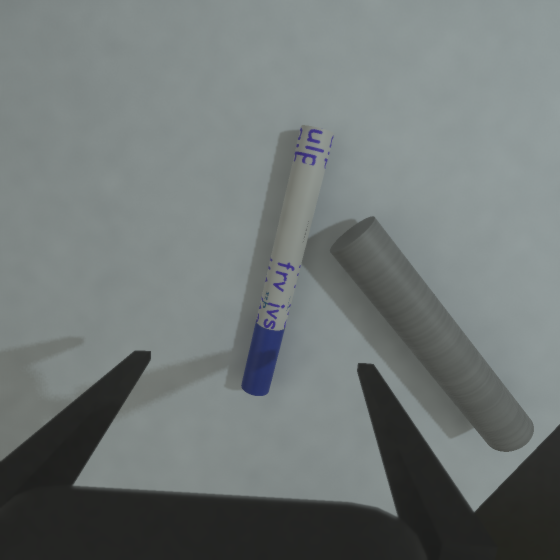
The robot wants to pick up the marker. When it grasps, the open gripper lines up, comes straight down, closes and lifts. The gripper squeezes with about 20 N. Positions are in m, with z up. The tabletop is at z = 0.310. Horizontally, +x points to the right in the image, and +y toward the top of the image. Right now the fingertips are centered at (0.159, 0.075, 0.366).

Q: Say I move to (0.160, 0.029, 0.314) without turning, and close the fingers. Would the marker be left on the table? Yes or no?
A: Yes

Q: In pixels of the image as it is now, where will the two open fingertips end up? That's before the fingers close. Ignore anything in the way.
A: (190, 385) and (338, 394)

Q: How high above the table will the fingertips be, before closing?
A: 0.004 m

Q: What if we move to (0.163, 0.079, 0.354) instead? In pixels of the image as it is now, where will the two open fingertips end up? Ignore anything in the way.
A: (169, 334) and (363, 345)

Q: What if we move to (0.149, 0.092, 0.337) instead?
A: (148, 293) and (328, 303)
